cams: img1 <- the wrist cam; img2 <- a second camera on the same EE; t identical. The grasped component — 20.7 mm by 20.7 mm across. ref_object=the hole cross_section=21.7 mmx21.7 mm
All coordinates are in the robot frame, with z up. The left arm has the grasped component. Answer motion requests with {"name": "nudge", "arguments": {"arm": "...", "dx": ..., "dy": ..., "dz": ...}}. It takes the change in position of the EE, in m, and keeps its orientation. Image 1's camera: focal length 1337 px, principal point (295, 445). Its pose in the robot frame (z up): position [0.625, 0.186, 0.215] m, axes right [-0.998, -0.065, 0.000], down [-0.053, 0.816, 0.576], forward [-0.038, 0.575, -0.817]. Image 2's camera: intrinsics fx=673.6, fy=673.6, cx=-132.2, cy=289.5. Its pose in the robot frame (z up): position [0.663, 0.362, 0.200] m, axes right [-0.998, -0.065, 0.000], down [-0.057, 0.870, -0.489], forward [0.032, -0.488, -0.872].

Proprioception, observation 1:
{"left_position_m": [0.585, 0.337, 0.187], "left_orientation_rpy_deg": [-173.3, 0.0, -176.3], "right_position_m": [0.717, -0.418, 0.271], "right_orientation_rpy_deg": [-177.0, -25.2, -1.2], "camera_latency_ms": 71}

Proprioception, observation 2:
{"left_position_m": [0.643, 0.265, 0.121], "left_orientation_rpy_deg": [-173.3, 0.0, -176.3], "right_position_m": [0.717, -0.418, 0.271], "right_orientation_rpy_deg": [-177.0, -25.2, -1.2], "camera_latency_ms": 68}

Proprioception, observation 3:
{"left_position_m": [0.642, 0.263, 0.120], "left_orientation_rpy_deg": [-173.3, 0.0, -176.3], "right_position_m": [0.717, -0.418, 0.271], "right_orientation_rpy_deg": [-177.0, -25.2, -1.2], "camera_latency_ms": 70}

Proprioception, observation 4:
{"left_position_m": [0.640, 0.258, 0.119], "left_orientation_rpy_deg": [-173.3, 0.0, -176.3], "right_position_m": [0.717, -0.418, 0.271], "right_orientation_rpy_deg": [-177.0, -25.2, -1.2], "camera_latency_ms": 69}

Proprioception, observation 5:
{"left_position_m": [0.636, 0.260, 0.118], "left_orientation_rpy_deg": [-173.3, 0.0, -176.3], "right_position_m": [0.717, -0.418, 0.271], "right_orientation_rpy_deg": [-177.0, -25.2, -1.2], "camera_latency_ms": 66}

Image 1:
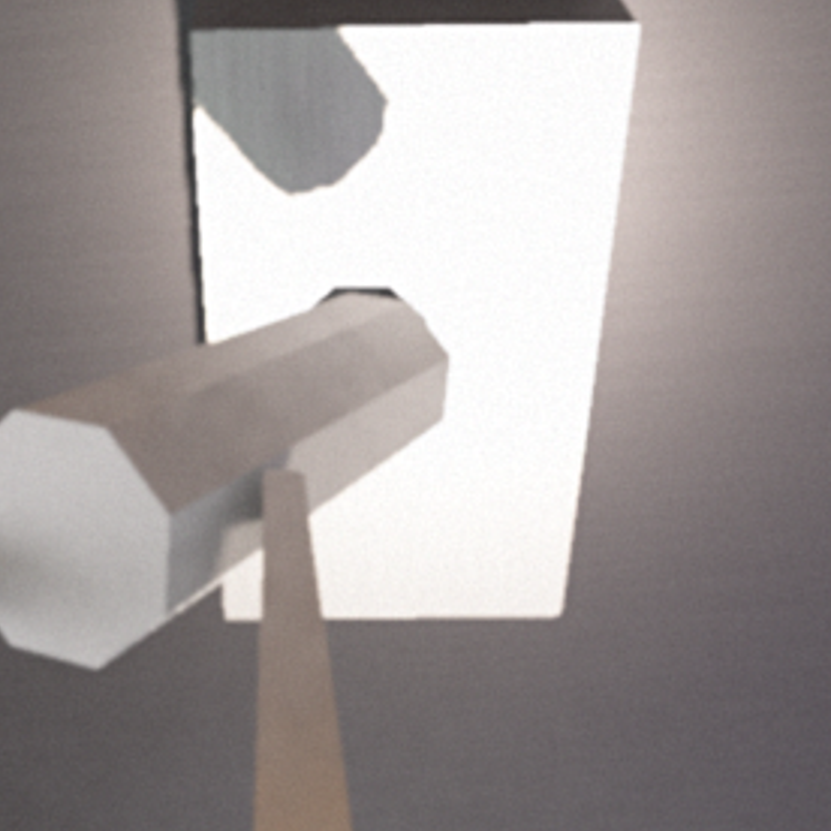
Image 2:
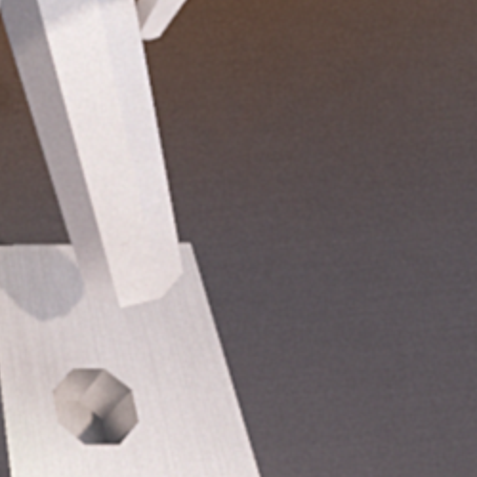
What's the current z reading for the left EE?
0.118 m
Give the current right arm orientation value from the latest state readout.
[-177.0, -25.2, -1.2]
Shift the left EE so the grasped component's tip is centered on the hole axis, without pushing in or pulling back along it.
{"name": "nudge", "arguments": {"arm": "left", "dx": -0.002, "dy": 0.018, "dz": 0.000}}
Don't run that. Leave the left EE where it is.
{"name": "nudge", "arguments": {"arm": "left", "dx": 0.000, "dy": 0.000, "dz": 0.000}}
